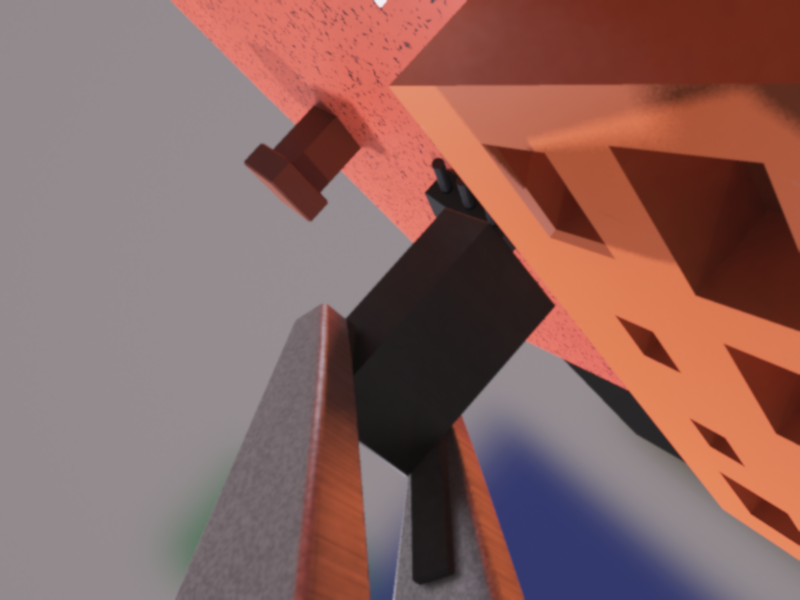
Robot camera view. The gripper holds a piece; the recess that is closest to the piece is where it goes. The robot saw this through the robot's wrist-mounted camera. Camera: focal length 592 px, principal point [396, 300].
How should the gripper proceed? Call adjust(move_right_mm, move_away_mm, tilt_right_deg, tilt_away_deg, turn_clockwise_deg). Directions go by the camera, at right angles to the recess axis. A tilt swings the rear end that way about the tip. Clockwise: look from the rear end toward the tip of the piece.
adjust(-0.2, -0.1, 0, 0, 0)
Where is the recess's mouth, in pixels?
[547, 201]
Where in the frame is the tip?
[501, 256]
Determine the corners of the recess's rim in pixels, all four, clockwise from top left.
[489, 149], [543, 158], [606, 252], [551, 234]
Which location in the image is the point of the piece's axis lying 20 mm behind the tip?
[426, 340]
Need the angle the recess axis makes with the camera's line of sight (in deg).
70°
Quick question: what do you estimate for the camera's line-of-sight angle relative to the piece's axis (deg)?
76°
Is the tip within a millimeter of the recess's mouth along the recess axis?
No
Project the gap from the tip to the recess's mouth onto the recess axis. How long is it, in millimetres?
13 mm
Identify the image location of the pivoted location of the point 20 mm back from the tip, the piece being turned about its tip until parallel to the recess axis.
[426, 341]
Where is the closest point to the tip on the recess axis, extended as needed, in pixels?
[500, 255]
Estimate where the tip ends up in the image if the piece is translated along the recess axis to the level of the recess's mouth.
[548, 202]
